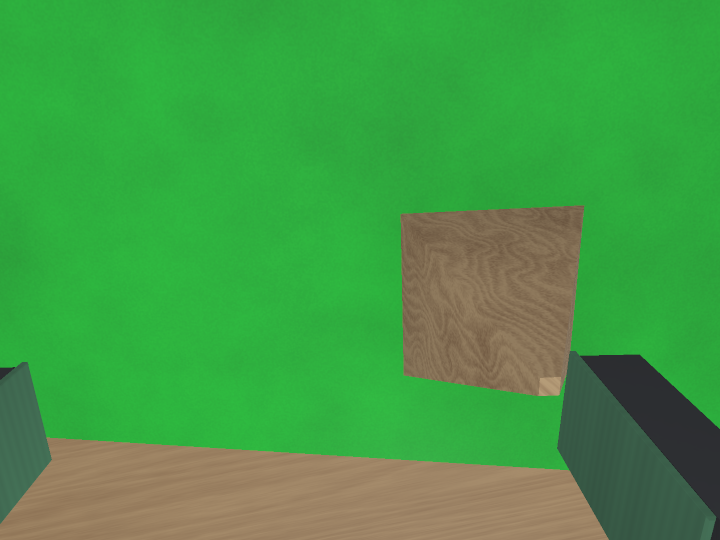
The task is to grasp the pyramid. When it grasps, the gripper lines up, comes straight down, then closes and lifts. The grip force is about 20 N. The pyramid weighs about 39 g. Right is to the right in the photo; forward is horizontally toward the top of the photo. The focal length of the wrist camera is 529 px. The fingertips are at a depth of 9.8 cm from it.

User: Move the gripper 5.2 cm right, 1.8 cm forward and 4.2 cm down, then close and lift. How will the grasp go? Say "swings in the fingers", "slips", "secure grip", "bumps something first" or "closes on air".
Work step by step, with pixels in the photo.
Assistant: Open fingertips: (331, 250) and (714, 243)
Their height above the table: 3.3 cm
Way in: clear.
Between the pads: nothing. They close 0.2 cm to the side of it.
Answer: closes on air

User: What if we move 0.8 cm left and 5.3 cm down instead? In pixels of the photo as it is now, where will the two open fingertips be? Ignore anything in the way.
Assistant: (115, 301) and (461, 295)
